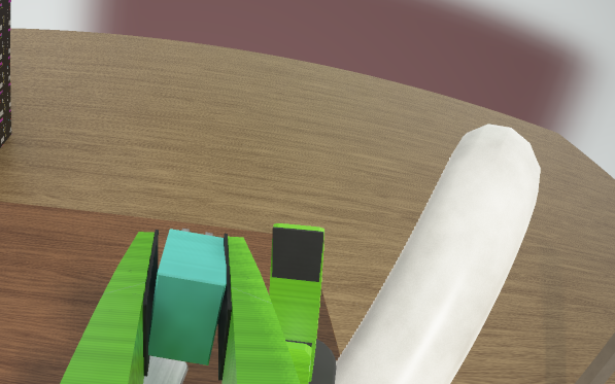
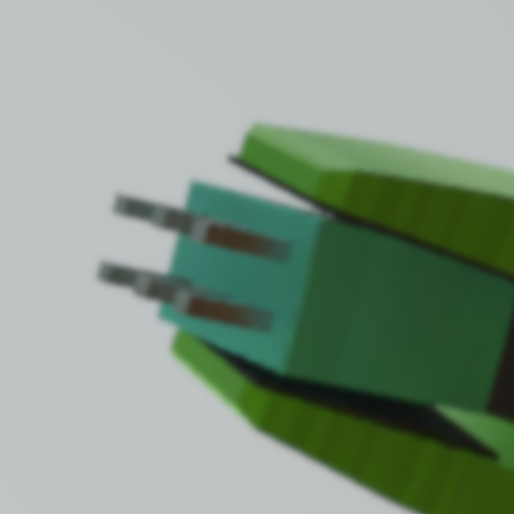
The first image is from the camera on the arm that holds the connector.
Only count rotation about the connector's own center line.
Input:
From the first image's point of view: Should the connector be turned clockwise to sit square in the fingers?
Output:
No
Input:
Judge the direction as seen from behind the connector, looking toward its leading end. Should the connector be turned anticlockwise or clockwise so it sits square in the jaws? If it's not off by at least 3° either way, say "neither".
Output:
Anticlockwise
